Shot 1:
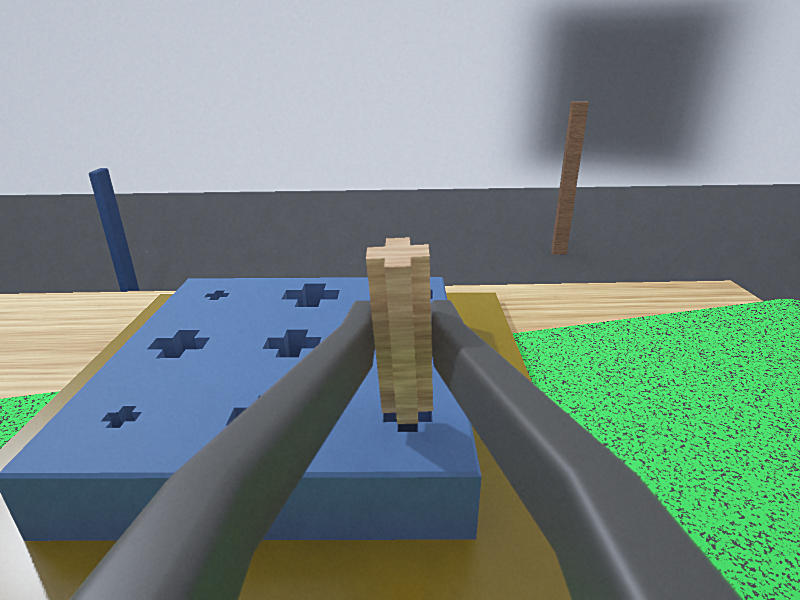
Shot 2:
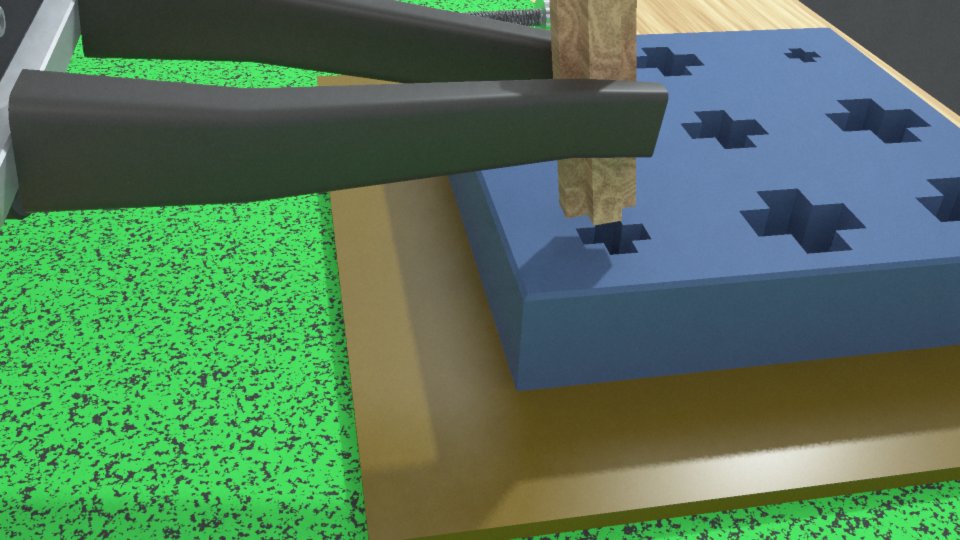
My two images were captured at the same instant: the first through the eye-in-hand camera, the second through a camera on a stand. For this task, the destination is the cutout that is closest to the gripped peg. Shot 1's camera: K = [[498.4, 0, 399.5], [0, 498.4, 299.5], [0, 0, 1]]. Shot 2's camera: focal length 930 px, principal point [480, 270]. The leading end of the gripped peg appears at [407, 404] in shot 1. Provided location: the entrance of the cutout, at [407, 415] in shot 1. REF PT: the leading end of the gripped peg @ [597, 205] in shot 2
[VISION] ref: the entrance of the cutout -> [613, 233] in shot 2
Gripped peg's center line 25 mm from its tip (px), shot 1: [403, 342]
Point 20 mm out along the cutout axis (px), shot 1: [407, 365]
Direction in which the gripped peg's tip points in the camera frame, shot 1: [0.05, 0.84, 0.54]
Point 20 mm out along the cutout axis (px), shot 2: [624, 159]
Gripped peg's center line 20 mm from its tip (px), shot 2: [595, 126]
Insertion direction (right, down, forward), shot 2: [-0.04, 0.81, 0.58]
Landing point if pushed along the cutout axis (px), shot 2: [593, 235]
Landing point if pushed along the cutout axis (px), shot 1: [407, 425]
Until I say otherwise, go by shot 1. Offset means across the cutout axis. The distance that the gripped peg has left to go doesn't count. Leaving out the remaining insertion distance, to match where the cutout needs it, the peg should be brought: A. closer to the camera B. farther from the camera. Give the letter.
B
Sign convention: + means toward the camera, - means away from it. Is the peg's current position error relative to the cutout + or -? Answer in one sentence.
The error is +.
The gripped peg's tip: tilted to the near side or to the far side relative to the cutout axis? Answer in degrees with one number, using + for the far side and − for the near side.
6.9
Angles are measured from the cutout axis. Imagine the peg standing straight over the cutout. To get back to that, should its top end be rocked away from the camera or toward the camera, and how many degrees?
Away from the camera, 6.9 degrees.
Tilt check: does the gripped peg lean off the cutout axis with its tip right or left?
Right
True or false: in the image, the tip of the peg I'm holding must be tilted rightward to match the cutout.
False
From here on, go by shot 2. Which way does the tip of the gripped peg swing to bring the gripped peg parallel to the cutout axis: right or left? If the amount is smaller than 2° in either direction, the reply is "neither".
Left
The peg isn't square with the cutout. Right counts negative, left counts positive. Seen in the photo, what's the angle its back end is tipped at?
7.4°
